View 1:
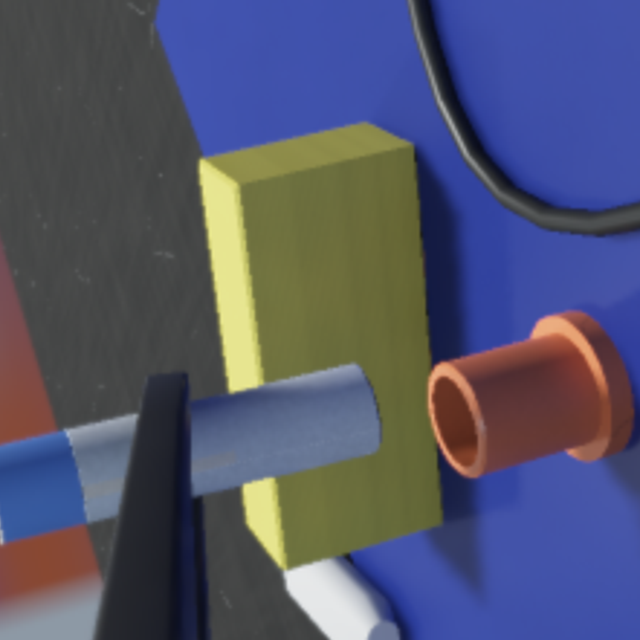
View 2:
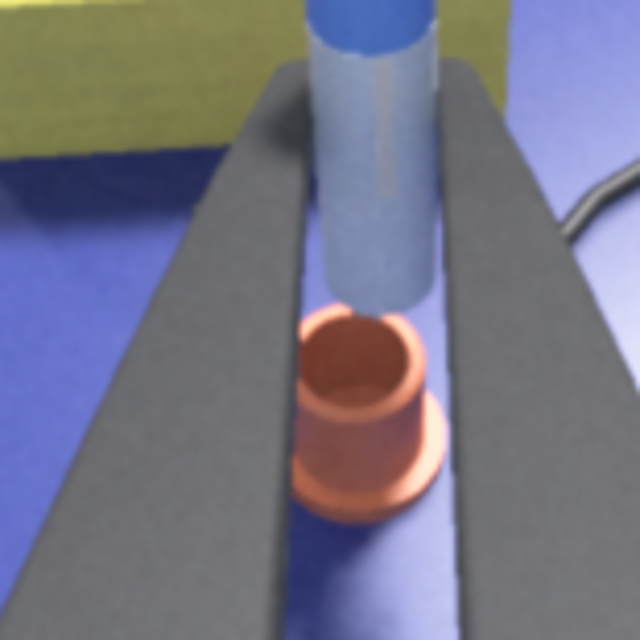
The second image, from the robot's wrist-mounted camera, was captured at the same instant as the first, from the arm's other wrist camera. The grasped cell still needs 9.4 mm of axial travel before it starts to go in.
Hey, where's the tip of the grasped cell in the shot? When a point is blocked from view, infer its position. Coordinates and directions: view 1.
(365, 407)

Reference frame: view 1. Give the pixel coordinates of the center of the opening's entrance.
(454, 421)

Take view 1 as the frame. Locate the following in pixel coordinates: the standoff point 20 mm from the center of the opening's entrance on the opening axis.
(294, 467)

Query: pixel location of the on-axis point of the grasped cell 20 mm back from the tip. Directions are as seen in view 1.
(199, 447)

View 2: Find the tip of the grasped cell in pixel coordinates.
(380, 275)

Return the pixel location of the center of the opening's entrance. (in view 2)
(353, 359)

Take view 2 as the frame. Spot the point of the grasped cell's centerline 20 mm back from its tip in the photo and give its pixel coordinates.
(375, 131)

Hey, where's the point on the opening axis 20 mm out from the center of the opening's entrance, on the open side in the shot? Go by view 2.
(346, 241)

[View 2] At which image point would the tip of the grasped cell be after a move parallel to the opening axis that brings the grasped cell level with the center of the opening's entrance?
(382, 328)

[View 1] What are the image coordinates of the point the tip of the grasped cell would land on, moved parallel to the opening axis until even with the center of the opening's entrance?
(439, 387)

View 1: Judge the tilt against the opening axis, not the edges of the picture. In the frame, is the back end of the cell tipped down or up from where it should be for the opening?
up

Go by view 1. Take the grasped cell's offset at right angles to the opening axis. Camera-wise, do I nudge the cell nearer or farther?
nearer

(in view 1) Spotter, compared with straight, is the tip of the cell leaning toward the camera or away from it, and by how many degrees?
Toward the camera, 3.4°

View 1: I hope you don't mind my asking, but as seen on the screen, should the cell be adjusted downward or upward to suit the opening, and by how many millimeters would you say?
Downward, 4.3 mm

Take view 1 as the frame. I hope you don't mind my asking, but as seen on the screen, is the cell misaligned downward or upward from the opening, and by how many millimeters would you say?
Upward, 4.3 mm

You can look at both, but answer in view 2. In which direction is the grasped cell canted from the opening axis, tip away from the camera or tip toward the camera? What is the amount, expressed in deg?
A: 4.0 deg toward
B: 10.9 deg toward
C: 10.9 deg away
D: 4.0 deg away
A
